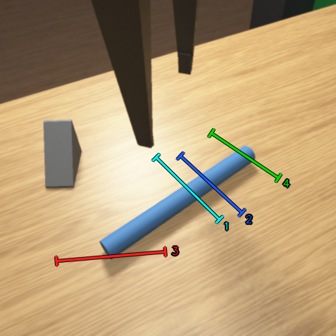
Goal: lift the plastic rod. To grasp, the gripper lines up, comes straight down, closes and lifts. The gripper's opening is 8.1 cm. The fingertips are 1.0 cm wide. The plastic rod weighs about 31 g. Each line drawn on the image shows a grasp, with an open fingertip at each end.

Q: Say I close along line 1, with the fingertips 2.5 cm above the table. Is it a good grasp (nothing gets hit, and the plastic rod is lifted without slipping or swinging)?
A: No.
